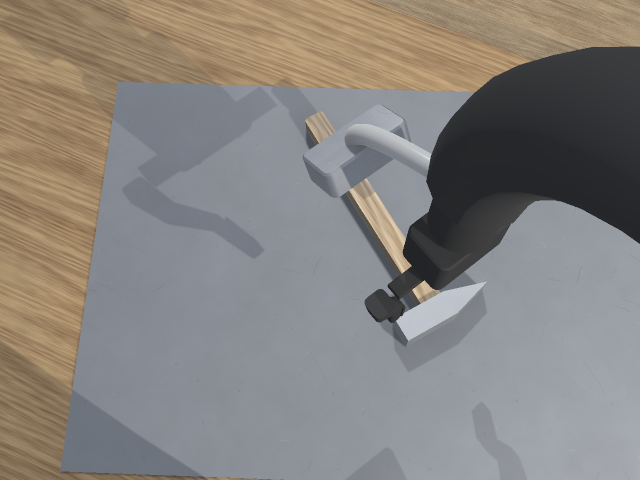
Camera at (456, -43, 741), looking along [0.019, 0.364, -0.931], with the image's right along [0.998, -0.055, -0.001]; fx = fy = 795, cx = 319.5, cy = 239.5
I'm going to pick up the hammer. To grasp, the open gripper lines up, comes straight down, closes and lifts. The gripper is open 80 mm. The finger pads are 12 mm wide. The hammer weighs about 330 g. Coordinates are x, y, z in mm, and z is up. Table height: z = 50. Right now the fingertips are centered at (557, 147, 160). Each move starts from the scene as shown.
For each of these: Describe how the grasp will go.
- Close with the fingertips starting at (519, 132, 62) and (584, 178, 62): It's held firmly, and lifts cleanly.
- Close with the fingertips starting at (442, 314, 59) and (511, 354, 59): It swings in the fingers, since they grip too far from its center of mass.
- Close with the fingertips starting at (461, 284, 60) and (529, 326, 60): It swings in the fingers, since they grip too far from its center of mass.
